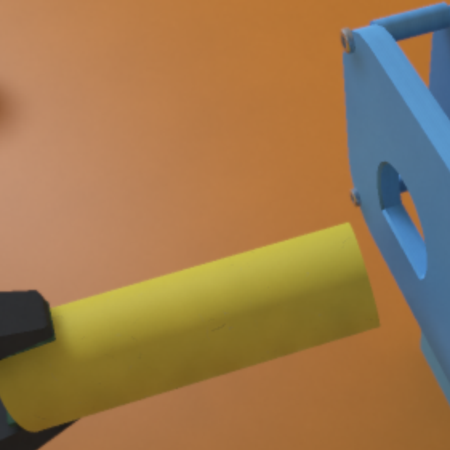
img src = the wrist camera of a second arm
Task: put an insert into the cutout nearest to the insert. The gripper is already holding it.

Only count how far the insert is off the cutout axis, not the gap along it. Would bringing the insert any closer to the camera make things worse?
No
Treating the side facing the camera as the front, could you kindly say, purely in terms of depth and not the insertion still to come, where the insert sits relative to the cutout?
Behind it
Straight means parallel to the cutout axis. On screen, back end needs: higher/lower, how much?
Lower, 2°
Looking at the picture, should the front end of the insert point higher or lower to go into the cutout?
higher
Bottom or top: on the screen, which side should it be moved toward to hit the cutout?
top
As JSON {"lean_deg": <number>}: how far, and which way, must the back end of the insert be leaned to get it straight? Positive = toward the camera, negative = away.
{"lean_deg": 8}
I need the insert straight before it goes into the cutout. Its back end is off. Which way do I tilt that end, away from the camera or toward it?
Toward the camera.
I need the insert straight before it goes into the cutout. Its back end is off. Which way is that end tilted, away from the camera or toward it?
Away from the camera.
